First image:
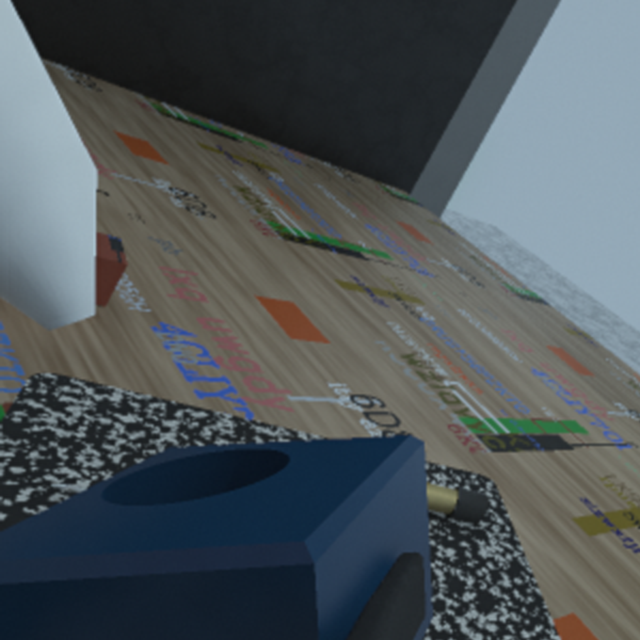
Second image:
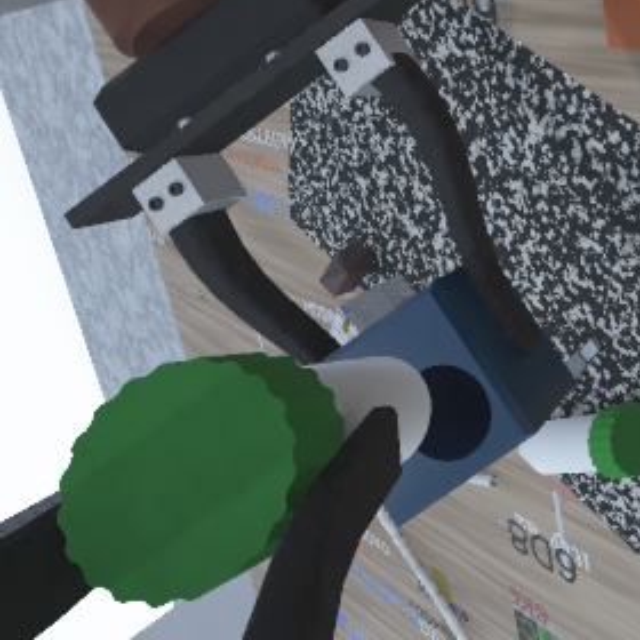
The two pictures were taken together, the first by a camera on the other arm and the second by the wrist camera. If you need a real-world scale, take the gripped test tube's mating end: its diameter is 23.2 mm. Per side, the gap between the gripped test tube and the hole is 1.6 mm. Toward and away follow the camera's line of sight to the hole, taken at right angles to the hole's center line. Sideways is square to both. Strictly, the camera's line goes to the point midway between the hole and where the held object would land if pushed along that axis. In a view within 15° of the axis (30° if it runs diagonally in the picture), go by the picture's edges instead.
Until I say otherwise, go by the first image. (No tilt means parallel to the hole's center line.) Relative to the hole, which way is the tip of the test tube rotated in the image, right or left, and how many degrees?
Right, 18.7 degrees
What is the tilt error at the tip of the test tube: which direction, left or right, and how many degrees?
Right, 18.7°
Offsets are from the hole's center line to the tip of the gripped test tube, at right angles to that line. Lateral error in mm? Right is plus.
-15.1 mm
